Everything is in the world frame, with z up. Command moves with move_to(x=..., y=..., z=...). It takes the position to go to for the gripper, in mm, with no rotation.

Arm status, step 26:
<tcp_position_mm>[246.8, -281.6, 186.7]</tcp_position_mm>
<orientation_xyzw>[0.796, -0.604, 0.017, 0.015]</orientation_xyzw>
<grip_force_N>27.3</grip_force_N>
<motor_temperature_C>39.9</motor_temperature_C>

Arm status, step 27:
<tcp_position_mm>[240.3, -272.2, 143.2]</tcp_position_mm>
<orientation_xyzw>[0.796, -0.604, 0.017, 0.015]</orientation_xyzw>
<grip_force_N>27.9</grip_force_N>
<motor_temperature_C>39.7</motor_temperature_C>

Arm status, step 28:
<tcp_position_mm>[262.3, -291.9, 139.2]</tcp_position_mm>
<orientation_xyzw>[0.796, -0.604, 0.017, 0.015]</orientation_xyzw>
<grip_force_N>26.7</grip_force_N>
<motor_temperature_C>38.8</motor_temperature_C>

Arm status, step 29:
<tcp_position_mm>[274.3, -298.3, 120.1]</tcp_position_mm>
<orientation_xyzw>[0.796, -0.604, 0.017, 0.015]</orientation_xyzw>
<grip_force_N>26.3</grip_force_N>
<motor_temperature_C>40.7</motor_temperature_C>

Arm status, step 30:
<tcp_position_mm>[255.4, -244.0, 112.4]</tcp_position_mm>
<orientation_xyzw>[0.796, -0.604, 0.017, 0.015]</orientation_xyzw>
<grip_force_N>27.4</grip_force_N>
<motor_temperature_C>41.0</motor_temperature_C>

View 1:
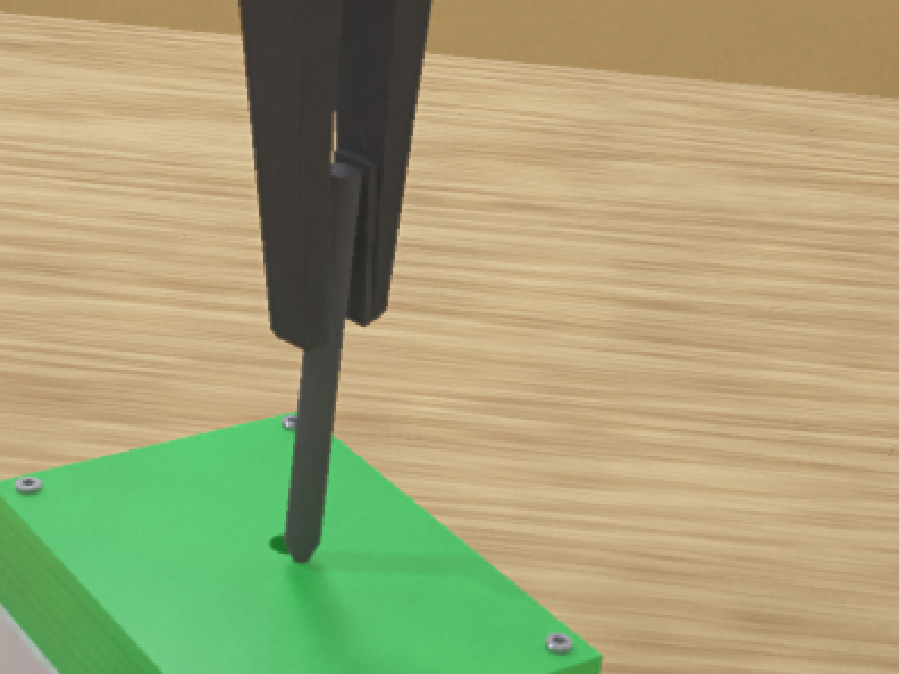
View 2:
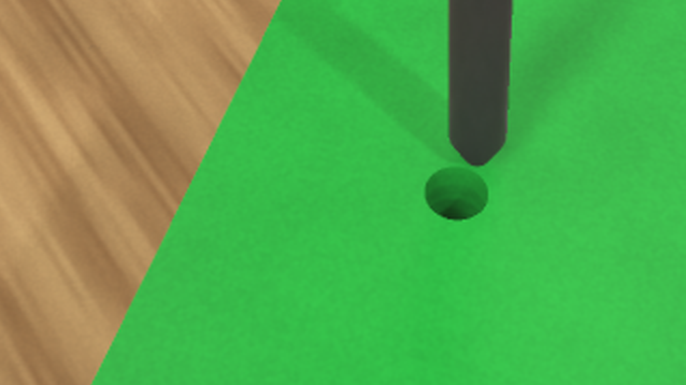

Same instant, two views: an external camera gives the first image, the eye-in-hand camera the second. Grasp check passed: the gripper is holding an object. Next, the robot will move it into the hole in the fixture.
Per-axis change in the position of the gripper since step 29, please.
[-18.9, 54.3, -7.7]
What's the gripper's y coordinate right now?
-244.0
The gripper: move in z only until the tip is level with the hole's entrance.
move_to(x=255.4, y=-244.0, z=112.2)
